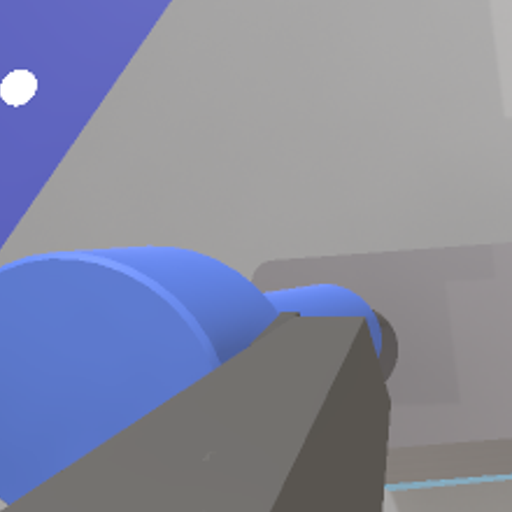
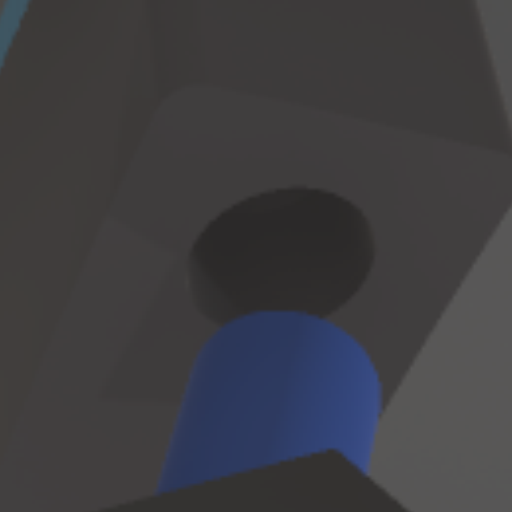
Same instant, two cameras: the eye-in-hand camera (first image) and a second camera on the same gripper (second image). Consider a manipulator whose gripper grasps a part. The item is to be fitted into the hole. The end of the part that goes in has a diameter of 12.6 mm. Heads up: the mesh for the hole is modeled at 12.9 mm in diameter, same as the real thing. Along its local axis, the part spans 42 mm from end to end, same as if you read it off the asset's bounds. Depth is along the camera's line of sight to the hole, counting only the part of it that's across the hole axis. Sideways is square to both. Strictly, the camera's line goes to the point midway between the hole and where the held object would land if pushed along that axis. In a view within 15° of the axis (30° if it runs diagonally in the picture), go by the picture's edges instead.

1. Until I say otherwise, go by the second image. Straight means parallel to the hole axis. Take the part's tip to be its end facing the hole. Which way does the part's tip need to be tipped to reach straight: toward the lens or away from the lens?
Toward the lens, by 13.5°.

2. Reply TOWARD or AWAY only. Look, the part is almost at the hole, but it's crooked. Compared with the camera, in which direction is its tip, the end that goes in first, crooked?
AWAY

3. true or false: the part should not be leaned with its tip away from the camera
true

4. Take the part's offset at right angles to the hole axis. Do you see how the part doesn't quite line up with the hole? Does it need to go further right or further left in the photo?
It needs to go further right.

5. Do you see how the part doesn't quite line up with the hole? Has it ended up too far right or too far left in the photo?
It's ended up too far left.

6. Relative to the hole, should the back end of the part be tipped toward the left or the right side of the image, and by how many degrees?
Toward the right side, 15.7 degrees

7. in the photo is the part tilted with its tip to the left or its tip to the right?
right

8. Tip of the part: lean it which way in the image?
Left

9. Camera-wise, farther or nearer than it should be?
Farther

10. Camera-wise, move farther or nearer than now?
Nearer

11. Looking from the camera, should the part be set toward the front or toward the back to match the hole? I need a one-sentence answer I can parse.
It should be set toward the front.
